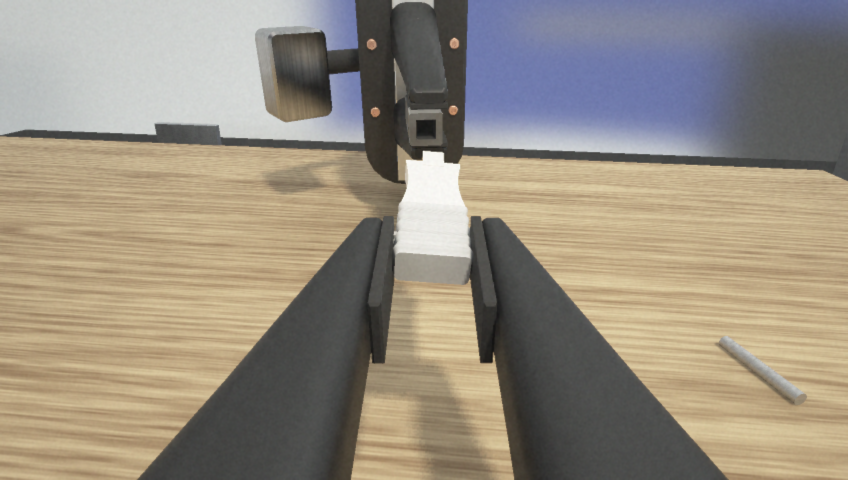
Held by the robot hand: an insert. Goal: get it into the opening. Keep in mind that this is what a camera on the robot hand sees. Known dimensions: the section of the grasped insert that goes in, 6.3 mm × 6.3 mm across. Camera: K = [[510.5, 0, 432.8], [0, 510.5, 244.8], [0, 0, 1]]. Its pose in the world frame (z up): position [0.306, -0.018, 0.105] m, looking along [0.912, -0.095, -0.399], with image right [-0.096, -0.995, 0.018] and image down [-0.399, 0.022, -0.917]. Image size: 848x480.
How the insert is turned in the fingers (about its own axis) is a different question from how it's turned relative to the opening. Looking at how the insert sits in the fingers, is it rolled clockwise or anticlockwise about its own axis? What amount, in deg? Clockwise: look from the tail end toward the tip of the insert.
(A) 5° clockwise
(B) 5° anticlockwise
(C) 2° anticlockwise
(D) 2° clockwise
A

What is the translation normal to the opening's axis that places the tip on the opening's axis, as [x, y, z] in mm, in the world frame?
[-0.3, 0.0, 3.1]

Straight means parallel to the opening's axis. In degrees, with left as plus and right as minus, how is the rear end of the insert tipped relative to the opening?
+5°

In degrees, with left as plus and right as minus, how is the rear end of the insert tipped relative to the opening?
+5°

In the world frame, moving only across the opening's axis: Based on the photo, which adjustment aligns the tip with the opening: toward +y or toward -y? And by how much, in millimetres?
0.0 mm

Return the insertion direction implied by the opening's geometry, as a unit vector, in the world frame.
[1.00, 0.00, 0.08]

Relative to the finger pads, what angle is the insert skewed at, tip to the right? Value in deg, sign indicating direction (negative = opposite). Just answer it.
0

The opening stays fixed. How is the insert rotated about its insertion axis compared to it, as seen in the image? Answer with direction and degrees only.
clockwise 5 degrees

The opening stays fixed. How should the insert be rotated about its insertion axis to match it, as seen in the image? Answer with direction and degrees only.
counterclockwise 5 degrees

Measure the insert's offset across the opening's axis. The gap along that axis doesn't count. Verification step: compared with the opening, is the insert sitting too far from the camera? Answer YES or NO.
YES

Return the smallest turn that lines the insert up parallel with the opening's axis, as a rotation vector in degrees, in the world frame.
[0, 2, 5]
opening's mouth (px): (426, 129)
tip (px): (432, 161)
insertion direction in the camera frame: [-0.09, -0.47, 0.88]
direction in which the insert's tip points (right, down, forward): [0.00, -0.49, 0.87]
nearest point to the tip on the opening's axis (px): (432, 151)
